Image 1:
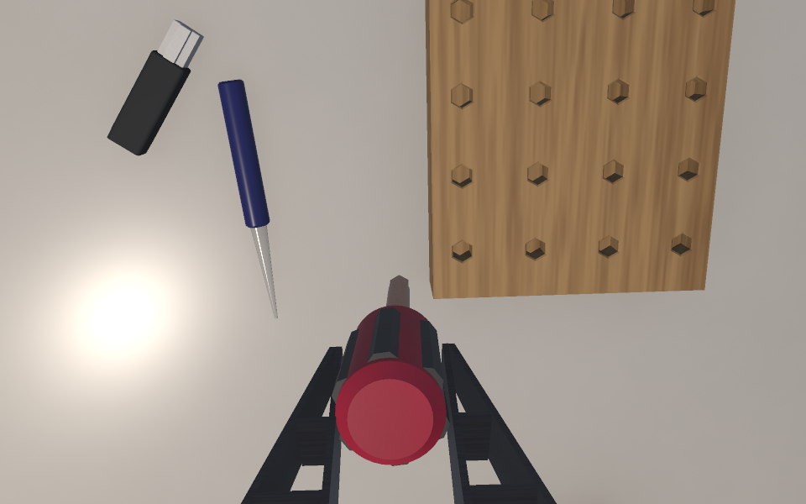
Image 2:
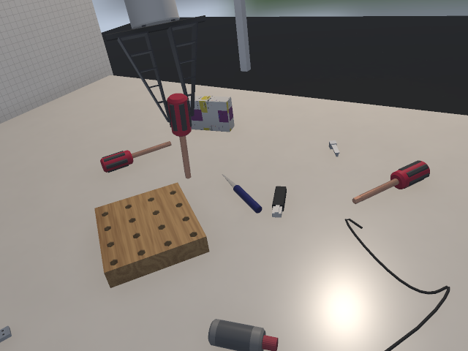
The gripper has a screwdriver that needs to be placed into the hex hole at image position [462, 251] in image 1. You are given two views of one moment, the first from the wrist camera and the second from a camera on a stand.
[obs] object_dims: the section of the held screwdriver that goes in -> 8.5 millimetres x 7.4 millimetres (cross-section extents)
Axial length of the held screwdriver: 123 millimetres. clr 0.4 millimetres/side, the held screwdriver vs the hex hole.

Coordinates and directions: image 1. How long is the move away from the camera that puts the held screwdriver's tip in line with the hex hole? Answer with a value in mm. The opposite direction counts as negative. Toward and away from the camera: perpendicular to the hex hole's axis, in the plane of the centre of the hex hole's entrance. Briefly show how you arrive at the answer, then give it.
Image 1: leading end at (399, 284), hex hole at (462, 251)
Image 2: leading end at (188, 177), hex hole at (172, 192)
Let g be the gap along the axis, d the offset away from image 1's camera, and s the offset to the right in image 1
s ≈ -28.8 mm
In image 1 it looks 2.4 mm out along the axis: 0.3 g + 0.94 d + 0.17 s = 2.4
In image 2 it looks 15.6 mm out along the axis: 0.83 g + 0.53 d - 0.18 s = 15.6
Solving: g = 9.5 mm, d = 4.7 mm
Answer: -4.7
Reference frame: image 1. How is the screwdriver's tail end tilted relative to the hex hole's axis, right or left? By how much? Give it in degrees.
left, 1 deg
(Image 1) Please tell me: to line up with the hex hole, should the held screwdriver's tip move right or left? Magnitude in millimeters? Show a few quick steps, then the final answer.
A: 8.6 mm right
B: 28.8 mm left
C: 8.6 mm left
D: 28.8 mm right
Leading end at (399, 284), hex hole at (462, 251)
Gap along the axis ≈ 9.6 mm
Pushed straight in, it lands at (398, 277)
Its miss has a component of 68.0 px left
Scale that way ≈ 2.36 px/mm
Offset = 68.0 / 2.36 = 28.8 mm
Answer: D
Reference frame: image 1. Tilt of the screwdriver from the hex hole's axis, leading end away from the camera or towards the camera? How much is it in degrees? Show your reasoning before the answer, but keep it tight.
If it were straight, the screwdriver would be seen about 19° from end-on
It's seen about 14° from end-on
Its tail end leans 19 - 14 = 5° towards the camera, so its leading end points away from the camera
Answer: away, 5 deg
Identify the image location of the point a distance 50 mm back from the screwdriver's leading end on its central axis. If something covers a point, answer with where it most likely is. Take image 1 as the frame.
(396, 320)
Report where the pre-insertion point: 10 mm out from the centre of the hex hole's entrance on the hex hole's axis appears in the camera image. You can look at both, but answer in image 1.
(465, 258)
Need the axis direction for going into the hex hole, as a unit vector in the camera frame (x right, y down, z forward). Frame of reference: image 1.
[-0.02, -0.26, 0.96]
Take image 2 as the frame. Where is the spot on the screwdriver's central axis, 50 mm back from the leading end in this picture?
(184, 147)
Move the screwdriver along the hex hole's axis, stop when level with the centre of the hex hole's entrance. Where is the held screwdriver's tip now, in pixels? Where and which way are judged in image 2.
(189, 182)
